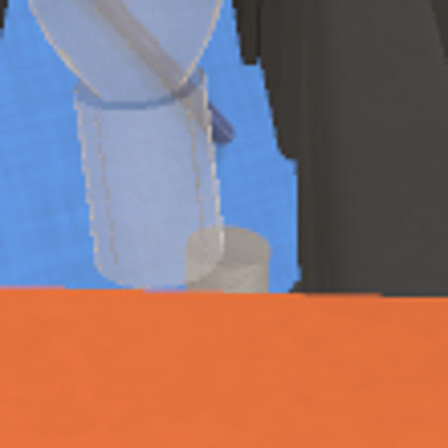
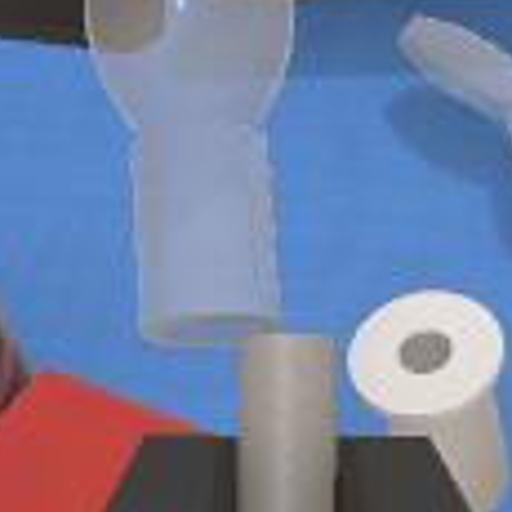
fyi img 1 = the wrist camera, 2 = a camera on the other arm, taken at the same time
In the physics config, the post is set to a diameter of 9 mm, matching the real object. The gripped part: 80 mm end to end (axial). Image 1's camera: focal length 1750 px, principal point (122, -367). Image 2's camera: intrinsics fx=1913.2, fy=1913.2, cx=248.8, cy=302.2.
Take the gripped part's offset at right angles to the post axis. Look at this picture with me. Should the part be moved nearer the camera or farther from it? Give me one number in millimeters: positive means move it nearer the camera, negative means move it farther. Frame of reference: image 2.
+4 mm
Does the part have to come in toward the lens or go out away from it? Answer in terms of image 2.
in
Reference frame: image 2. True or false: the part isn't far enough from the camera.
False
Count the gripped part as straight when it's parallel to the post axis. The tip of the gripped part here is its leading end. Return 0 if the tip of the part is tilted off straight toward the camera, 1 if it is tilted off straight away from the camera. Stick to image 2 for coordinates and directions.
0
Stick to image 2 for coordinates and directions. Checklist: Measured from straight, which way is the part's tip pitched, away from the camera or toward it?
The tip is pitched 6.9° toward the camera.
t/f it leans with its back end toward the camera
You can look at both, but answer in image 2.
false
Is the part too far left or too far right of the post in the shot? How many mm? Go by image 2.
Left, 7 mm
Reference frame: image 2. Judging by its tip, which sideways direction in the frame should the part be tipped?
Left
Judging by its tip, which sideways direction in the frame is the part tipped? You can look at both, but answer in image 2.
Right
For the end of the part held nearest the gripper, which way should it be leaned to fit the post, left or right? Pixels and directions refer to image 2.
right
